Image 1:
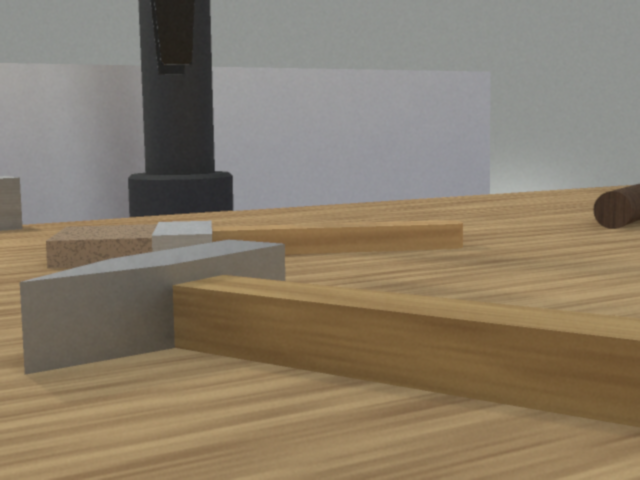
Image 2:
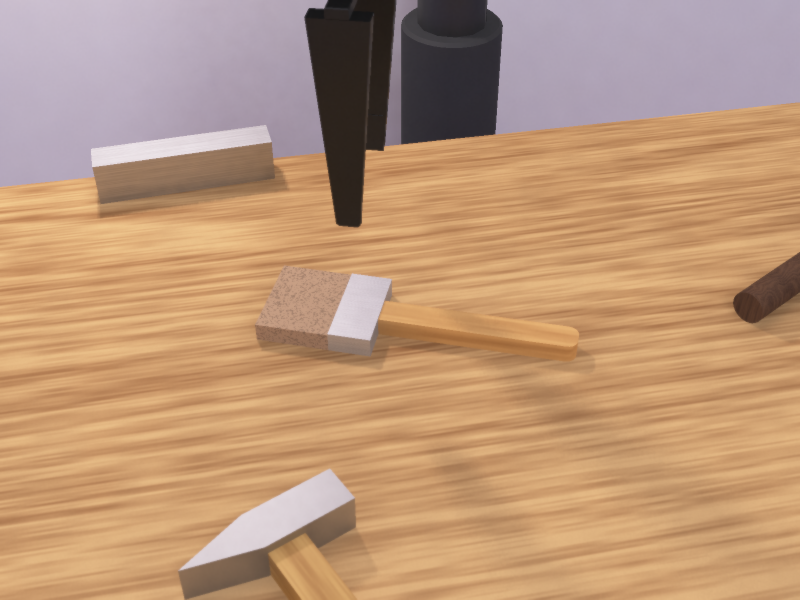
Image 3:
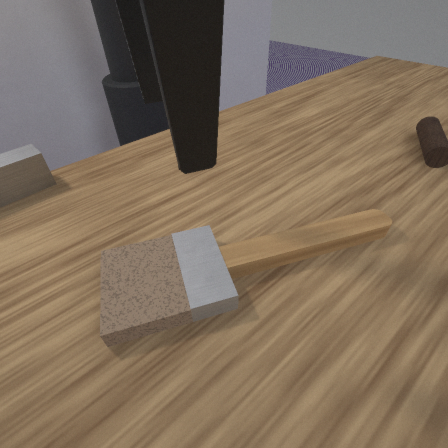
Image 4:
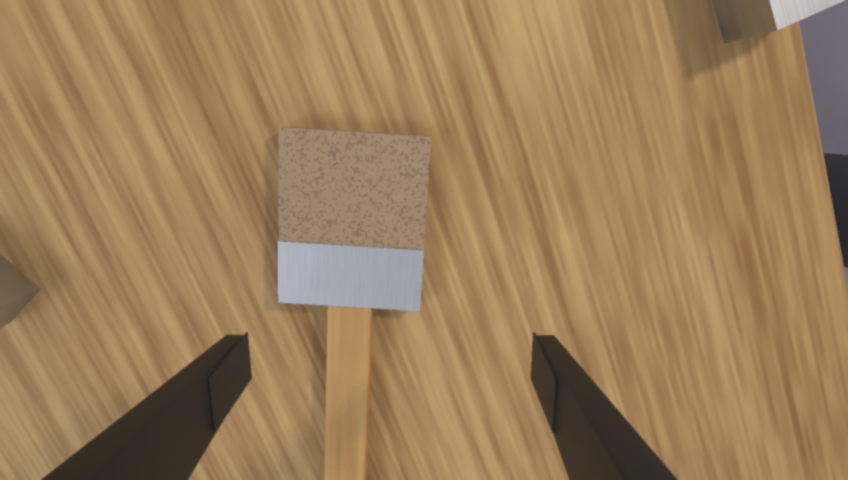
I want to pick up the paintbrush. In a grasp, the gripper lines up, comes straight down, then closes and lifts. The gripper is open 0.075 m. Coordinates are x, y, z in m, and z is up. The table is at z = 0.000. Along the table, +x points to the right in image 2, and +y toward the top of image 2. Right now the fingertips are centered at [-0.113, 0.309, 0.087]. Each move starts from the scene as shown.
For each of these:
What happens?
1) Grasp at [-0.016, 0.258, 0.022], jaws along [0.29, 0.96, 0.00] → The fingers miss it, and close on air.
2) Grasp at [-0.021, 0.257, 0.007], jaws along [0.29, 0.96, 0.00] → It's held firmly, and lifts cleanly.
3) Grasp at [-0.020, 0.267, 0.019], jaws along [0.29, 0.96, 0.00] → The fingers miss it, and close on air.
